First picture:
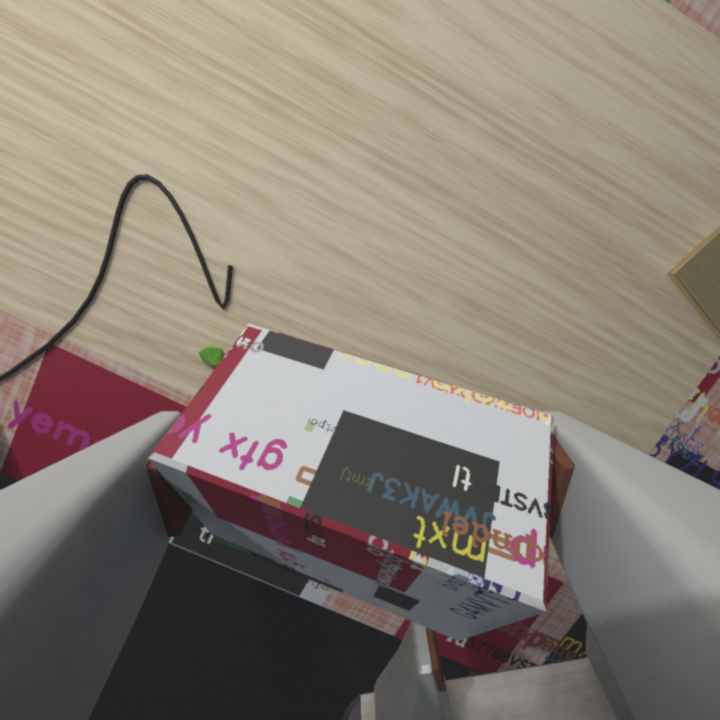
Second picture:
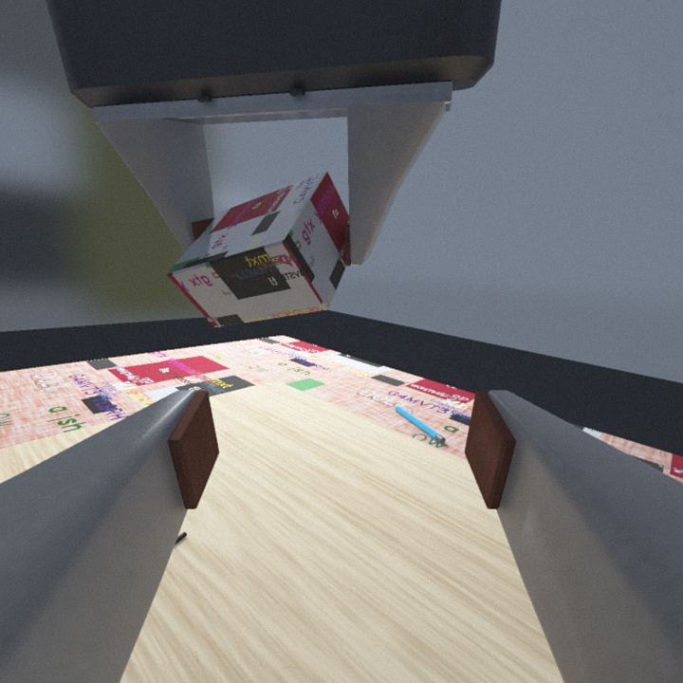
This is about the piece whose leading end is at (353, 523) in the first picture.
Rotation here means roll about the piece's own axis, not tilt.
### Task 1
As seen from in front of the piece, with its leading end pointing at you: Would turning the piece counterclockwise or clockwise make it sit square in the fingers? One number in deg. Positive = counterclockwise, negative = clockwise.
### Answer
-19.2

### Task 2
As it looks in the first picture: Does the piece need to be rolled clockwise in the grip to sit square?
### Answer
No

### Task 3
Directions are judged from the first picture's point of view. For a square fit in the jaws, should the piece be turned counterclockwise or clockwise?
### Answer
Counterclockwise

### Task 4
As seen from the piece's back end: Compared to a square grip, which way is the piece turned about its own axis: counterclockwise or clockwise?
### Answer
Clockwise
